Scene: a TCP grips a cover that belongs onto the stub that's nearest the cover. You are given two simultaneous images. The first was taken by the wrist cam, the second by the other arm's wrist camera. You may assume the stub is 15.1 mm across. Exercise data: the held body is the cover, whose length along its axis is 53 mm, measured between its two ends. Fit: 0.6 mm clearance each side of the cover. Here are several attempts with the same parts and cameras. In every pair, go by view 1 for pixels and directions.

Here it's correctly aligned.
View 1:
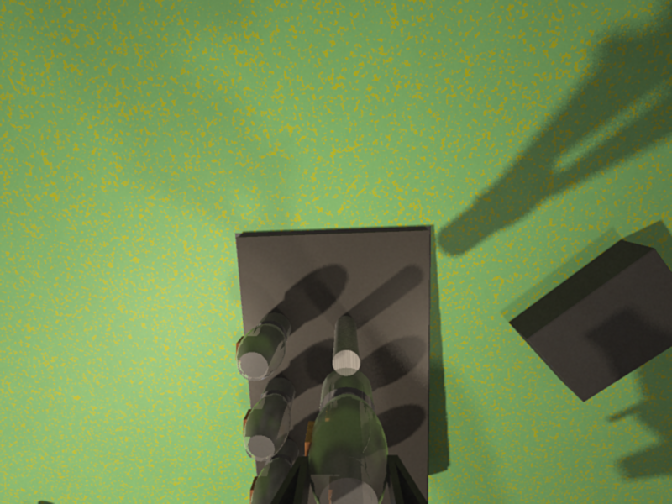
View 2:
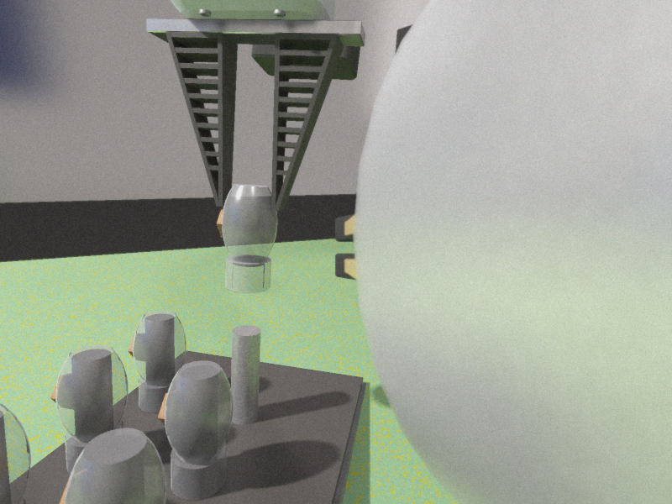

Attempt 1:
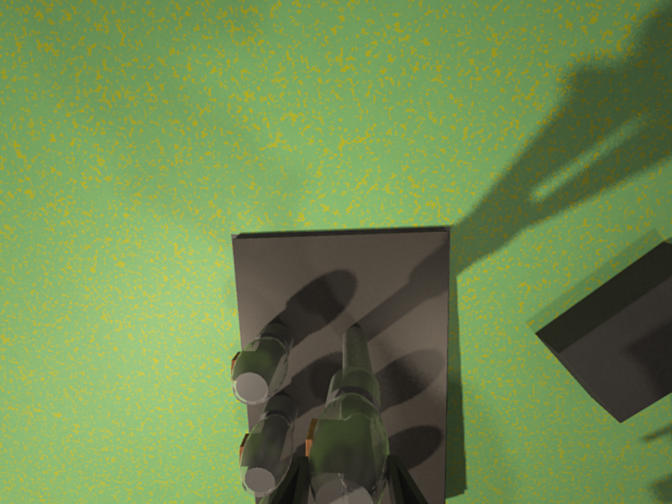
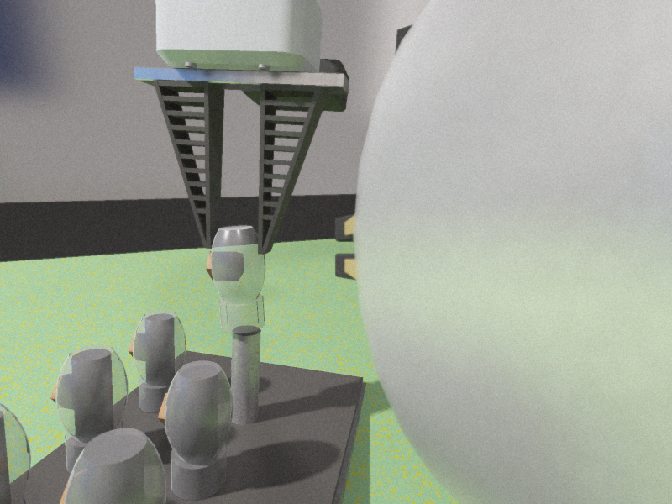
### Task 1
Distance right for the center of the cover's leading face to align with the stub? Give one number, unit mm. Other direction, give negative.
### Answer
+1.9
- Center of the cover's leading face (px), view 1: [354, 388]
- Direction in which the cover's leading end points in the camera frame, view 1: [0.12, -0.18, 0.98]

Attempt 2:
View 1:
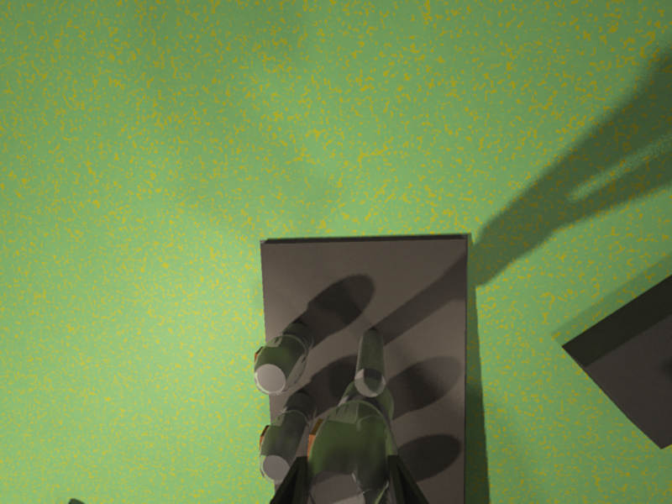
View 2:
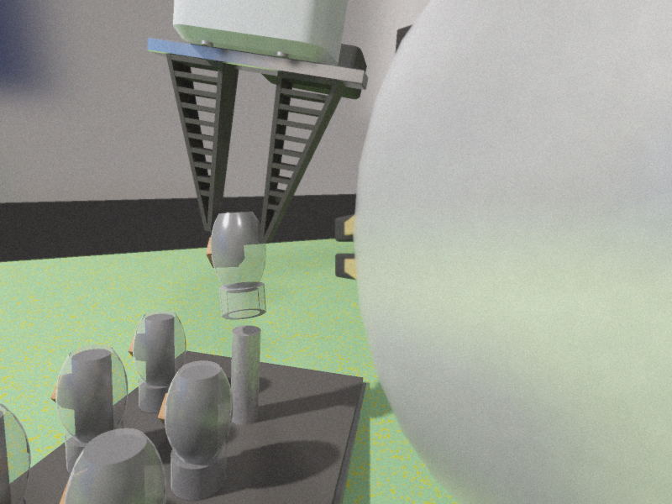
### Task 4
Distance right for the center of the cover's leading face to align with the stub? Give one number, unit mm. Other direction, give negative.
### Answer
0.0
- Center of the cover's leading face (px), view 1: [368, 401]
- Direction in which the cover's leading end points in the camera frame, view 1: [0.28, -0.04, 0.96]
